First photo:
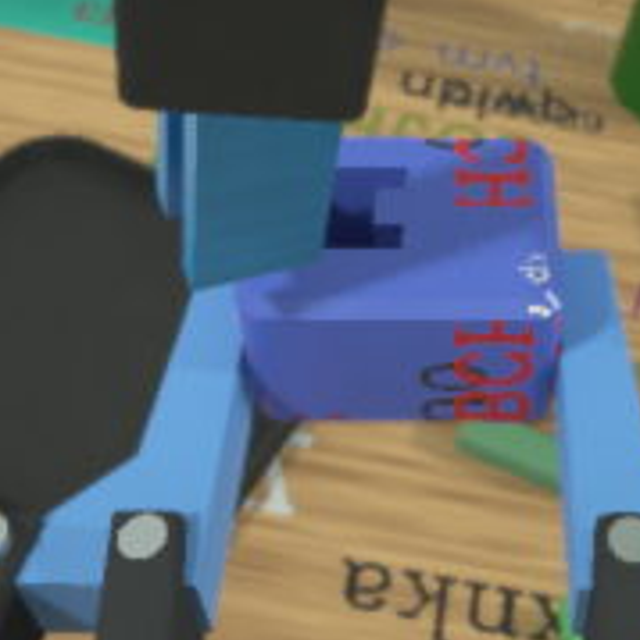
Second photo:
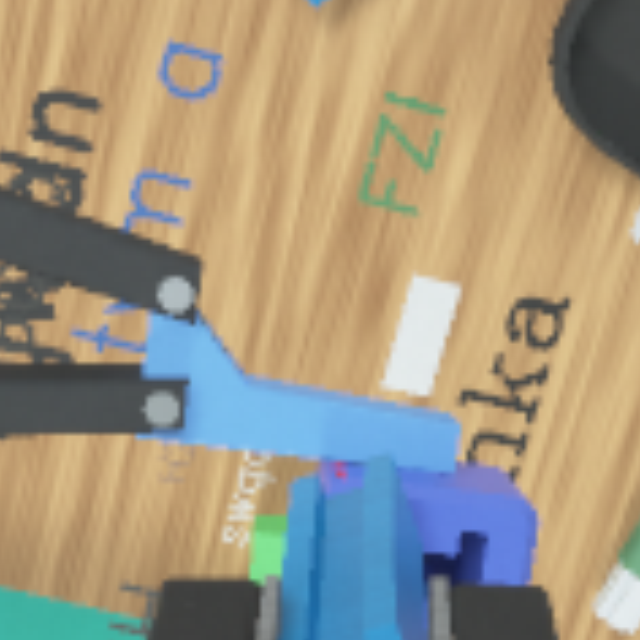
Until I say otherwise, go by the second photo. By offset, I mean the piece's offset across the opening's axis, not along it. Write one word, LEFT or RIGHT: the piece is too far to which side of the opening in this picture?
LEFT
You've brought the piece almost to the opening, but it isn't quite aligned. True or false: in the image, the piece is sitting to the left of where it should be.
True
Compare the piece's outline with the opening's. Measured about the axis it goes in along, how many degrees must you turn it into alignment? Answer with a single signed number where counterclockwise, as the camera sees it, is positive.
-26 degrees
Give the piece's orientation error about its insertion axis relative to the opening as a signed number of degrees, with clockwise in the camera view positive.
-26°
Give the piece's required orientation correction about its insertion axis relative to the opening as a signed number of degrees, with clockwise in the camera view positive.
26°
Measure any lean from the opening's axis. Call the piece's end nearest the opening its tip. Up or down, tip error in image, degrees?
Up 11°
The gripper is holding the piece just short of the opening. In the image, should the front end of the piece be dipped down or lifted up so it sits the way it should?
down
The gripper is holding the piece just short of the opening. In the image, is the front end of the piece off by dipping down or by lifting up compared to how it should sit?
up
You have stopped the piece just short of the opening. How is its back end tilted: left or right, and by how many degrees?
Left, 5°
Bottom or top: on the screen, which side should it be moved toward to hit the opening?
bottom
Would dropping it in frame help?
Yes
